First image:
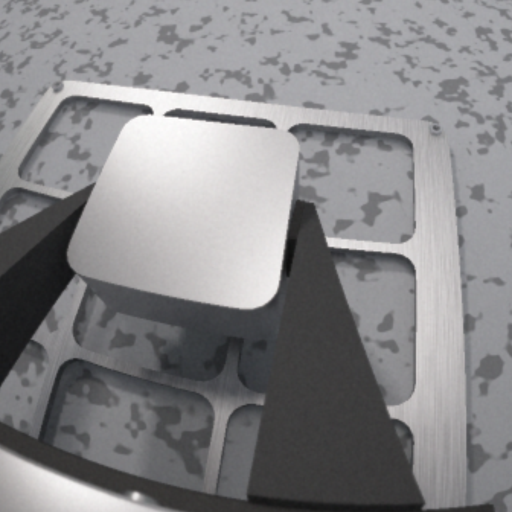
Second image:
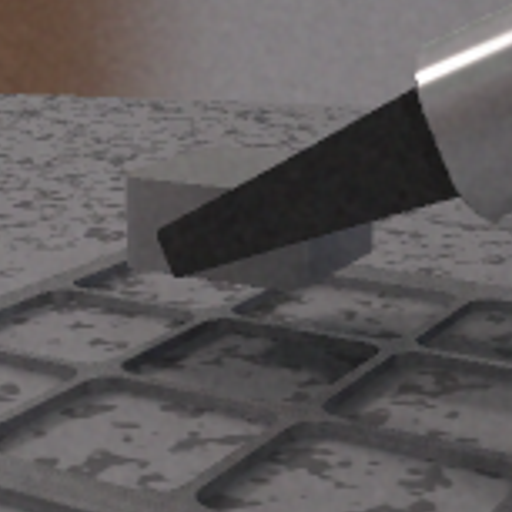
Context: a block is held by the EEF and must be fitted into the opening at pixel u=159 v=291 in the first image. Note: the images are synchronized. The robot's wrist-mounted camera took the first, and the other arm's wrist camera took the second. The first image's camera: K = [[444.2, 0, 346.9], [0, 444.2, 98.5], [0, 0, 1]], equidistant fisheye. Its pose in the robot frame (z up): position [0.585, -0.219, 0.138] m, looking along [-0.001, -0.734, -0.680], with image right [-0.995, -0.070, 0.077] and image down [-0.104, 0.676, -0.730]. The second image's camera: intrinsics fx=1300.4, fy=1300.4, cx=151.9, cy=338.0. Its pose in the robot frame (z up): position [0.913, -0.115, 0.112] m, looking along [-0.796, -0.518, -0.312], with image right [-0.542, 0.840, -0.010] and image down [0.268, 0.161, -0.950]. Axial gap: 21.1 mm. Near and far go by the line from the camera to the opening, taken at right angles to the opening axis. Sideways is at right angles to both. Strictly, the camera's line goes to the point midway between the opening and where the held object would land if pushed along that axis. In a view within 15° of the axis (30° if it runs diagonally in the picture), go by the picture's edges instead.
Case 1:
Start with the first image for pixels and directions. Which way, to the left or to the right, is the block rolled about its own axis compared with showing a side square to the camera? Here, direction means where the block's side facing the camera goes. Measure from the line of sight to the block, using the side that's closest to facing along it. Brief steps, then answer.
Across its leading end, its midline runs from (123, 229) to (292, 255)
Square to the camera, that would run from (121, 272) to (284, 213)
So it's rolled about 32° to the left
Answer: Left
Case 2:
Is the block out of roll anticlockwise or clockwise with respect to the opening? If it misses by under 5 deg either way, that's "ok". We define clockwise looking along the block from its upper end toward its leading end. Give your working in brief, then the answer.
Across its leading end, its midline runs from (123, 229) to (292, 255)
Matched to the opening, that would run from (124, 227) to (291, 257)
So it's rolled about 1° anticlockwise
Answer: ok
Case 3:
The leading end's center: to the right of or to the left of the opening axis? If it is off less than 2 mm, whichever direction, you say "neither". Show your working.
Leading end at (203, 244), opening at (159, 291)
Gap along the axis ≈ 21.1 mm
Pushed straight in, it lands at (215, 274)
Its miss has a component of 57.2 px to the right
Scale that way ≈ 3.0 px/mm
Offset = 57.2 / 3.0 = 19.1 mm
Answer: Right
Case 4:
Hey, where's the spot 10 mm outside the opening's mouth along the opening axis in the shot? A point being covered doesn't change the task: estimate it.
(150, 278)
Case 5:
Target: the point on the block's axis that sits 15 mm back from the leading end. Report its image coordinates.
(192, 216)
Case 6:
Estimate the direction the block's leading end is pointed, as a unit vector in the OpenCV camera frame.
[-0.08, 0.73, 0.68]
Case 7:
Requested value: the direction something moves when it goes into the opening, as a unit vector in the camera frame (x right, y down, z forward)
[-0.08, 0.73, 0.68]
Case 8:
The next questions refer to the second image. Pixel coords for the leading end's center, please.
(251, 256)
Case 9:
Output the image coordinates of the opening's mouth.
(252, 357)
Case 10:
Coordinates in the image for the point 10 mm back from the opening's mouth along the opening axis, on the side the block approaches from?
(252, 319)
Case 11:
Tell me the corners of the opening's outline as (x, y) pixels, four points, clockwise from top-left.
(109, 368), (215, 315), (388, 346), (296, 408)
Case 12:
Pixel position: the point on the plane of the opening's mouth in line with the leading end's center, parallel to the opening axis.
(250, 333)
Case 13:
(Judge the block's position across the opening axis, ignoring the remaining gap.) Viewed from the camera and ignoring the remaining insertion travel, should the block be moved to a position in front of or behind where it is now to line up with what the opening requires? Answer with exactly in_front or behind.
in_front
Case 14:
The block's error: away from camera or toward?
Away from the camera.
